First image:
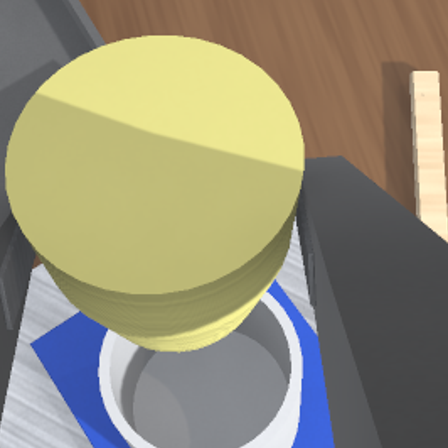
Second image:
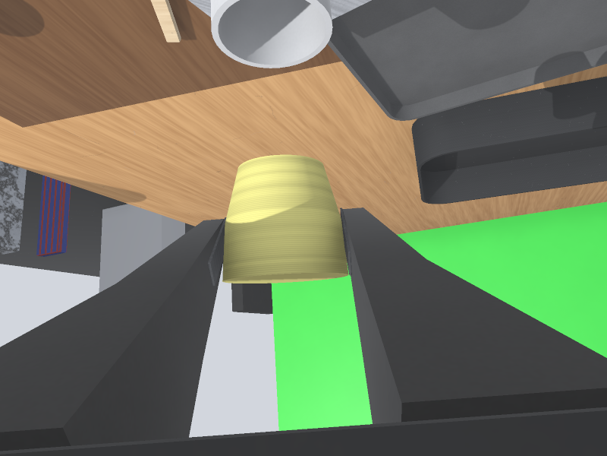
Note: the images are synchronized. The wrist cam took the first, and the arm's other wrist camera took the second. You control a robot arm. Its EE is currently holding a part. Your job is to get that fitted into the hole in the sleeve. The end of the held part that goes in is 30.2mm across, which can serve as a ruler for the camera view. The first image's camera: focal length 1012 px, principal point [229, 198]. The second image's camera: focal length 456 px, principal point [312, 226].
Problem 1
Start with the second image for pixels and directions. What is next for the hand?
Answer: Tilt the part's tail end 4 degrees to the near side, pivoting on its leading end. Shift the part 2 mm to the near side. Then guide it straight in.
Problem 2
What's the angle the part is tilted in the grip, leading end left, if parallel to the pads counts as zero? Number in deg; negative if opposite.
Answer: -1
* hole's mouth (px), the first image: [200, 364]
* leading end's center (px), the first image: [176, 269]
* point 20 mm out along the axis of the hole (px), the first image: [190, 329]
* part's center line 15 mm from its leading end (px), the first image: [166, 217]
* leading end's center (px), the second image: [281, 169]
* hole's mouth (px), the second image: [272, 32]
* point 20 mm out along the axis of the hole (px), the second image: [276, 95]
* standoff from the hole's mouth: 41 mm
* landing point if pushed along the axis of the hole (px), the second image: [273, 36]
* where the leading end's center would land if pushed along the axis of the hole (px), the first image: [199, 354]
